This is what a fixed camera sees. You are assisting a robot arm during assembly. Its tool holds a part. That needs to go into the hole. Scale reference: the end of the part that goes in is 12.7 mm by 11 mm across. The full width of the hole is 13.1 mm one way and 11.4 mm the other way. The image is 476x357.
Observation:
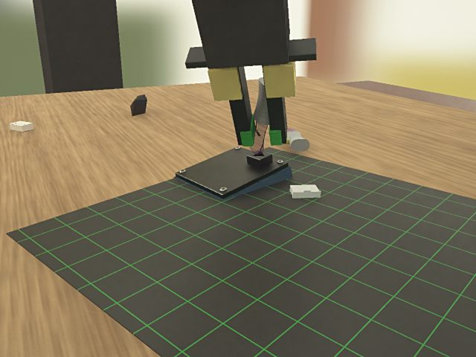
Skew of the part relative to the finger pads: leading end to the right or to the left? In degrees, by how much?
left, 14°
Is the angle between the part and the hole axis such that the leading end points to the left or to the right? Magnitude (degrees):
left, 13°
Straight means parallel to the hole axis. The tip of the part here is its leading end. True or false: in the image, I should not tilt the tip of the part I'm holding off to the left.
True
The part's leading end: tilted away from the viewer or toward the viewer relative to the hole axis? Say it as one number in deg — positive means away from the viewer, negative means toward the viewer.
8
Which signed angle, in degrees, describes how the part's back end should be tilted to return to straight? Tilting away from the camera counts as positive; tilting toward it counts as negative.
+8°
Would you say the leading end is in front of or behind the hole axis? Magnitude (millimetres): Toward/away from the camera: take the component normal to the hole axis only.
Unclear from this view: probably between 17.0 mm in front and 6.0 mm in front. A closer look or another angle would help.
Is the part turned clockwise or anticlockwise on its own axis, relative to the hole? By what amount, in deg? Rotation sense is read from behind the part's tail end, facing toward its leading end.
Hard to tell from this view: somewhere between 34° clockwise and 1° anticlockwise. I'd look again from closer, or from another side.
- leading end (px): (256, 153)
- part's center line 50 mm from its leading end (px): (264, 104)
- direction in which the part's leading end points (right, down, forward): [-0.13, 0.84, 0.53]
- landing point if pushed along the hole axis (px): (256, 158)
